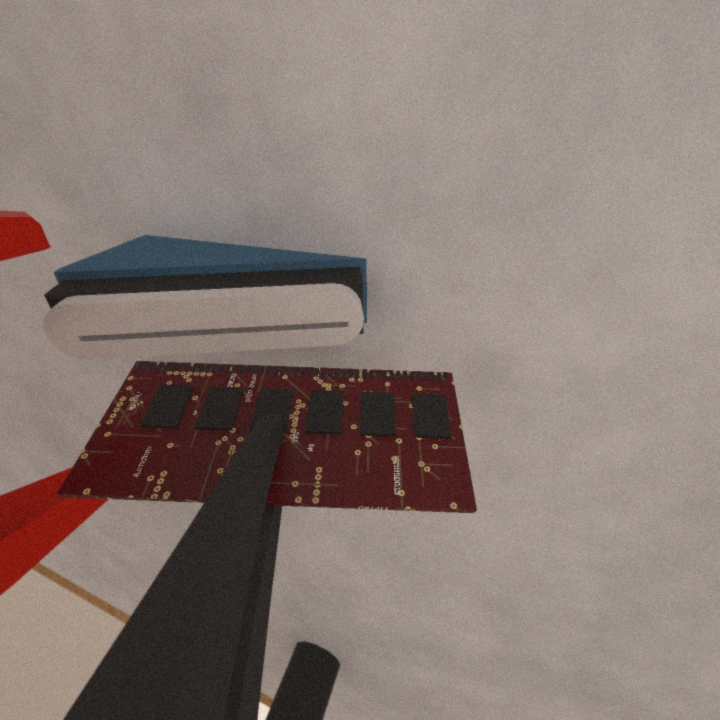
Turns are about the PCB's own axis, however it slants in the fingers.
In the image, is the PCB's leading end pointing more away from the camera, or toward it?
Away

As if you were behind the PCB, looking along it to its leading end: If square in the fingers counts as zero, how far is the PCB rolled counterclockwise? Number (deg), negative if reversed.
-1
